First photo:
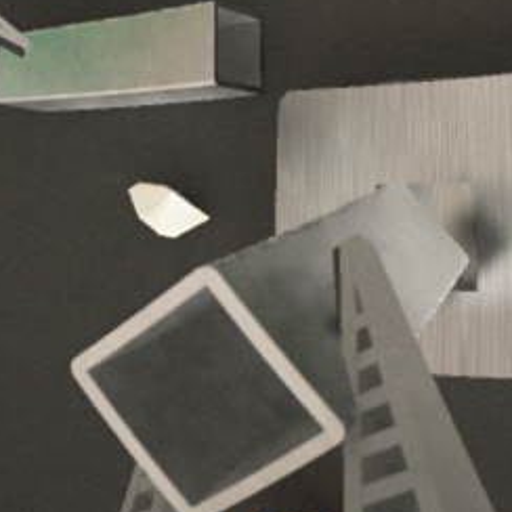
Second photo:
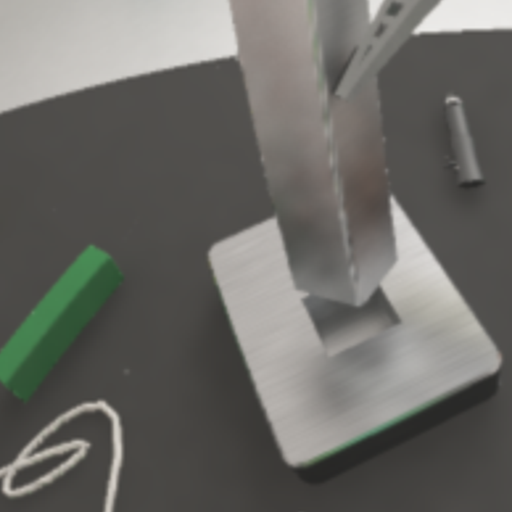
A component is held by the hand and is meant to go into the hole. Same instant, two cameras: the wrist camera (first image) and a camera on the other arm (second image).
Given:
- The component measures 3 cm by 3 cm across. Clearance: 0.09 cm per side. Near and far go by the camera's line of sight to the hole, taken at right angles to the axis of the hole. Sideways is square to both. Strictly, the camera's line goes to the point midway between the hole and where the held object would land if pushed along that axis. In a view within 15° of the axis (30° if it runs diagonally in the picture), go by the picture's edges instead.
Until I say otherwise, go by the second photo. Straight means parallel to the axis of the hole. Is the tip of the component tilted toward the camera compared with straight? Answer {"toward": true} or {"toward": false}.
{"toward": true}
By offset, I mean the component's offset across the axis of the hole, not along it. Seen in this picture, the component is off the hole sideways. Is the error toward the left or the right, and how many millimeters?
Toward the right, 2.7 mm
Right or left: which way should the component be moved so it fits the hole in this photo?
left
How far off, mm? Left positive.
-2.7 mm
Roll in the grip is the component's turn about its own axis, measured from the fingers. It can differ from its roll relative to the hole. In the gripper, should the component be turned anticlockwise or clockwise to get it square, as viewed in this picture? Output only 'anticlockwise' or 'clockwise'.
clockwise
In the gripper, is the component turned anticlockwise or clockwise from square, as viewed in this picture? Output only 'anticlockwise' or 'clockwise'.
anticlockwise
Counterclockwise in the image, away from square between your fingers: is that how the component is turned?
Yes
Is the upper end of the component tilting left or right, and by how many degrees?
Right, 4 degrees
